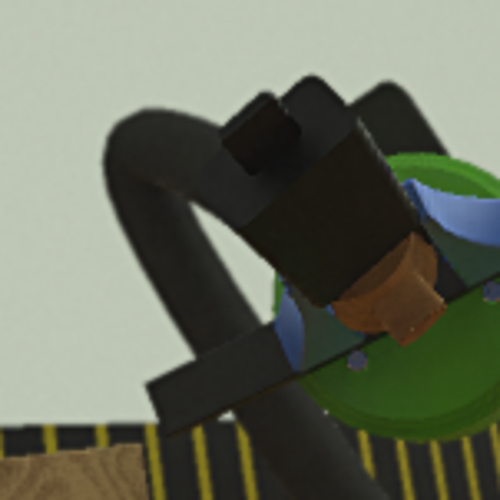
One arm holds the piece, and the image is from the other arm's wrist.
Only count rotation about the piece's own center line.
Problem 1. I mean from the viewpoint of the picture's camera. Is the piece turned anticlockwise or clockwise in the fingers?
Anticlockwise
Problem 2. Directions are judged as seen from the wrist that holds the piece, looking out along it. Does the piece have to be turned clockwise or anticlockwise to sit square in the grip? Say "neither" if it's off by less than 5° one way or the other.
Anticlockwise
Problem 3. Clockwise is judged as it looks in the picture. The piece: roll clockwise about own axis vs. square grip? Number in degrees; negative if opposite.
-15
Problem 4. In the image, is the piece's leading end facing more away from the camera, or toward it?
Toward
